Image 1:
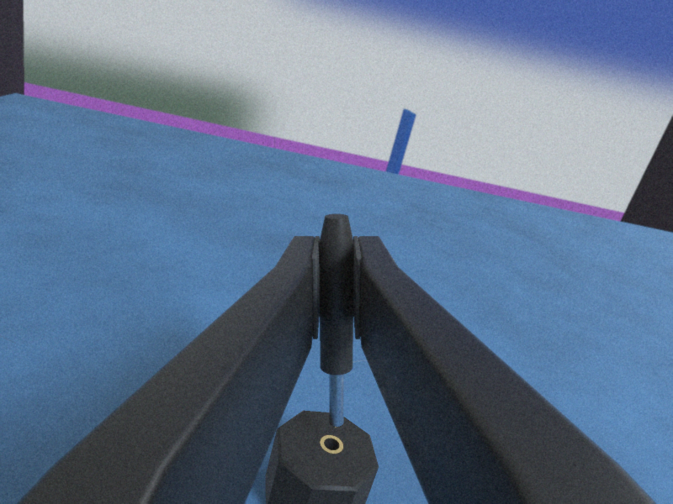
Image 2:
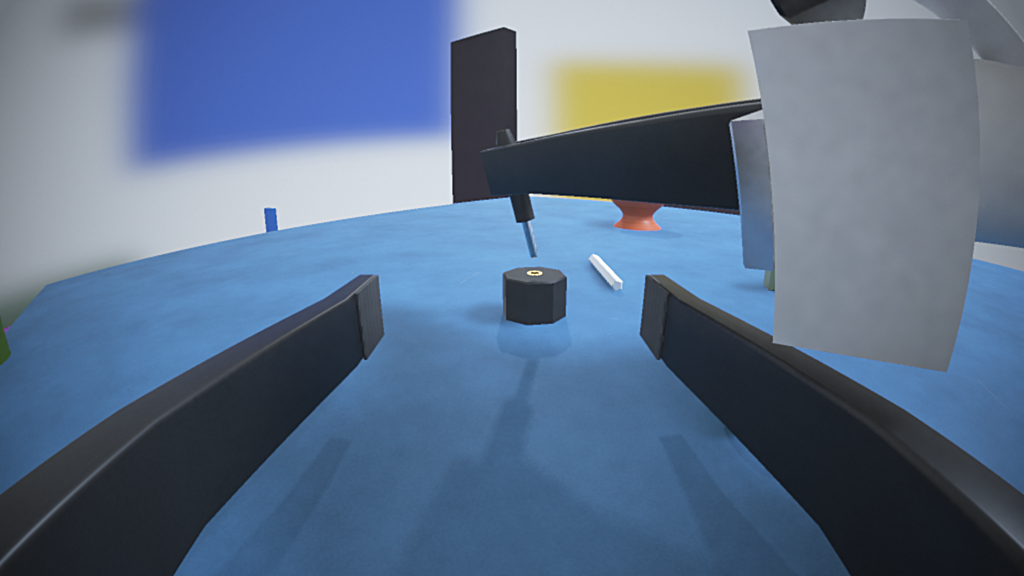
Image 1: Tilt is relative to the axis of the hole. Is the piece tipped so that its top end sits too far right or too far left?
left
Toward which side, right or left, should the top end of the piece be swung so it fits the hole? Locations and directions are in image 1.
right
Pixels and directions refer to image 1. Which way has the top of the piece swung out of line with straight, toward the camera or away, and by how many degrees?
Away from the camera, 3°
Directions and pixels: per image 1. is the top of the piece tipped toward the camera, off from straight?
no
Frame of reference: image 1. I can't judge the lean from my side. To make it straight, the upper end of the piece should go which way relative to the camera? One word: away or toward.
toward
